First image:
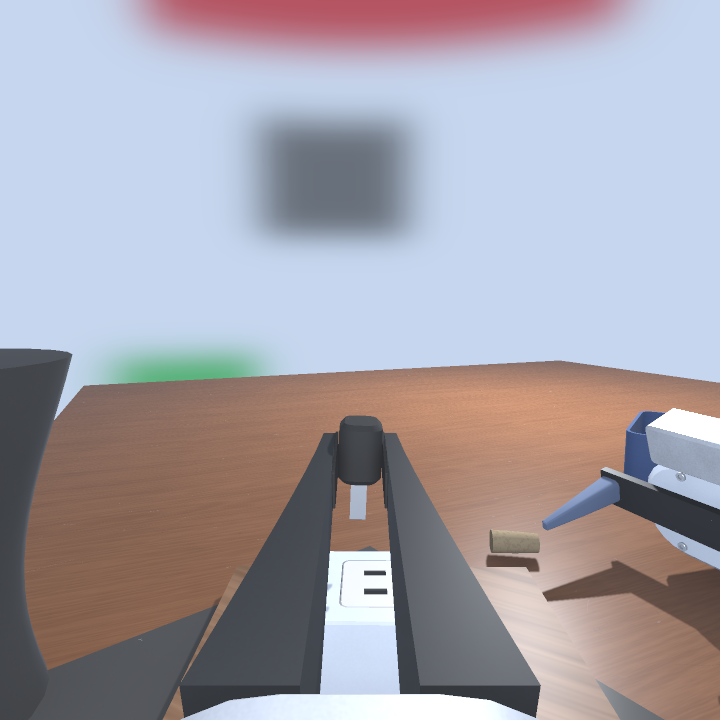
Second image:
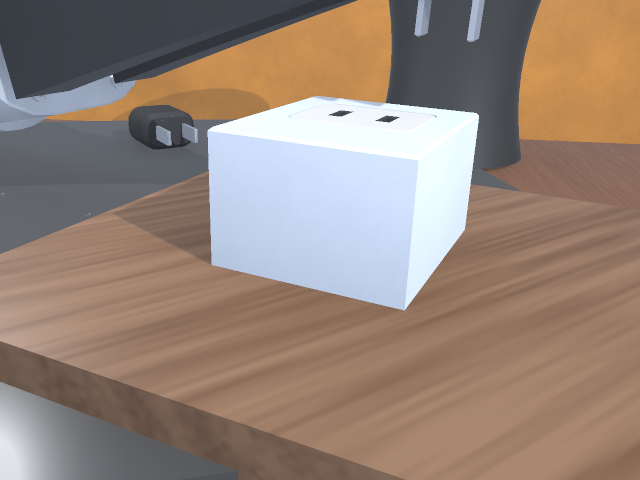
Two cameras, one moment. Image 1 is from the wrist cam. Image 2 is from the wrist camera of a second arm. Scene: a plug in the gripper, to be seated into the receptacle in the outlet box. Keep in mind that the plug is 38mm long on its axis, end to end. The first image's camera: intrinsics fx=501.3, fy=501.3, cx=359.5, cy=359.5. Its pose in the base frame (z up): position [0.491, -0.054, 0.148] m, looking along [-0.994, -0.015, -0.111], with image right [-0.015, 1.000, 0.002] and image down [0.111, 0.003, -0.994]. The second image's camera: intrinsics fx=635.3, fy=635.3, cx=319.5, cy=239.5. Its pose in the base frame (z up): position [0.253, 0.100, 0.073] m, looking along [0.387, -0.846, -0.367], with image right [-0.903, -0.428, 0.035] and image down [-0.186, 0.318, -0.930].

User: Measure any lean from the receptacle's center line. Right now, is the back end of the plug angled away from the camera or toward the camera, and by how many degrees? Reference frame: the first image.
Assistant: Away from the camera, 2 degrees
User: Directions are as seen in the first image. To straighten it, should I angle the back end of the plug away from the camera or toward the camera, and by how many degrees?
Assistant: Toward the camera, 2 degrees
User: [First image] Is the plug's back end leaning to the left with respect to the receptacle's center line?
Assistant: No
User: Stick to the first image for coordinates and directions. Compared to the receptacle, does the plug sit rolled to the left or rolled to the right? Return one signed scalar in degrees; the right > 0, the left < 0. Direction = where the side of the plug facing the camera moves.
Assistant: 0
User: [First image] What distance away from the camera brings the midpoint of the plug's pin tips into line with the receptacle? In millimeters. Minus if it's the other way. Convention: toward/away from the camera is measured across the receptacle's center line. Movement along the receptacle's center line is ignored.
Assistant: -17
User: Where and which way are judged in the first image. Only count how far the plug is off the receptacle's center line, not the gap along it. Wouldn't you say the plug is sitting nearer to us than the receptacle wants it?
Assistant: No
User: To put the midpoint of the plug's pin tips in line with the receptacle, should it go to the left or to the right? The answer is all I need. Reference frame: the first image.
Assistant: Right
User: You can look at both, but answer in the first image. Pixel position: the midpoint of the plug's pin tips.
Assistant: [357, 513]
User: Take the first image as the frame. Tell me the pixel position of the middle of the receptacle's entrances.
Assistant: [375, 581]
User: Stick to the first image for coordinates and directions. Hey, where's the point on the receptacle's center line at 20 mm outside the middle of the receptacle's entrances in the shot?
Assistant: [375, 531]
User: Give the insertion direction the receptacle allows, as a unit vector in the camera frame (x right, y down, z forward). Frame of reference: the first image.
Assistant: [0.00, 0.99, 0.11]
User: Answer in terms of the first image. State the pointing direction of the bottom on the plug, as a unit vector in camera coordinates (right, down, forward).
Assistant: [-0.04, 1.00, 0.07]
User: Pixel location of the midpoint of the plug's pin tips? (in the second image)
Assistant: [446, 38]
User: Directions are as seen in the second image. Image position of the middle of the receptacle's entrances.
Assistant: [364, 116]
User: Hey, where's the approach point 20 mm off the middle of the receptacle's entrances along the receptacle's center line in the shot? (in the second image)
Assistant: [368, 33]
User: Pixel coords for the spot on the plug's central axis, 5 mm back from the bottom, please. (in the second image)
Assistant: [449, 16]
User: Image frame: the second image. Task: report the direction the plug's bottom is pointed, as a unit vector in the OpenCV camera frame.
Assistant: [-0.06, 0.91, 0.41]
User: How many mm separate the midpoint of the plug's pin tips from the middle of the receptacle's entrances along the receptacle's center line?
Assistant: 20 mm
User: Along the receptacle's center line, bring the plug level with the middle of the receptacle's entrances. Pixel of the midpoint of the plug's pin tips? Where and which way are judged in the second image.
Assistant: [438, 119]
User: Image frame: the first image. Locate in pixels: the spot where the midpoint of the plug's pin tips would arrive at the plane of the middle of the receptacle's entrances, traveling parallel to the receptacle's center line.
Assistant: [357, 558]
